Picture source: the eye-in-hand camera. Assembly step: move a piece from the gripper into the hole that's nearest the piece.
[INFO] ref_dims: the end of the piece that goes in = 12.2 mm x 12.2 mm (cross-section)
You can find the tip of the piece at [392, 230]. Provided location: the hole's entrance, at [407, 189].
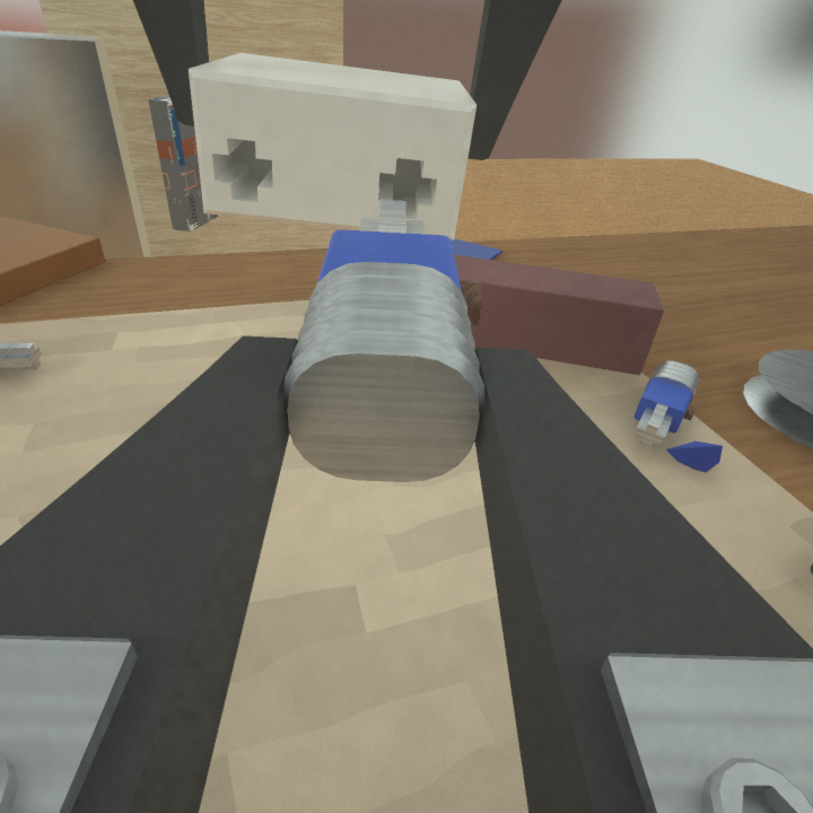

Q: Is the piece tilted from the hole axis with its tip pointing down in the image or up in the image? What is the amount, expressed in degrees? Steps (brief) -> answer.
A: Tip at [392, 230]
50 mm back along its center line: [386, 364]
If it were straight, that would be at [386, 364]
The difference has a component of 0.0 px up in the image
At about 6.74 px/mm, that's 0.0 / 6.74 = 0.0 mm
Its back end leans asin(0.0 / 50) = 0° that way
Answer: 0 degrees
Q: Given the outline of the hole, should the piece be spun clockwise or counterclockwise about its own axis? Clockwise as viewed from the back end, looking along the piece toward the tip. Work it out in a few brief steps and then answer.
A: Across its tip, its midline runs from [363, 229] to [421, 232]
Matched to the hole, that would run from [363, 227] to [420, 233]
So it's rolled about 3° counterclockwise
Answer: Clockwise
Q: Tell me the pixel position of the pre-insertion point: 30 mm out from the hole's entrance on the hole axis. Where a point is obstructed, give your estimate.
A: [408, 231]
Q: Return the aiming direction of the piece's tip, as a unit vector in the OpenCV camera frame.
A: [0.00, -0.60, 0.80]
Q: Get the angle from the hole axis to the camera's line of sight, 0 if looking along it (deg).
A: 15 degrees
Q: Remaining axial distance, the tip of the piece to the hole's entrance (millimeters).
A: Can't tell exactly when looking along the axis: probably 17 to 33 mm. A side view would help.
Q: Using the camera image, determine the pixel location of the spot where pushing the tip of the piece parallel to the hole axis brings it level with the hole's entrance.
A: [393, 189]
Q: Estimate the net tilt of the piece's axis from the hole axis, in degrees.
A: 0 degrees
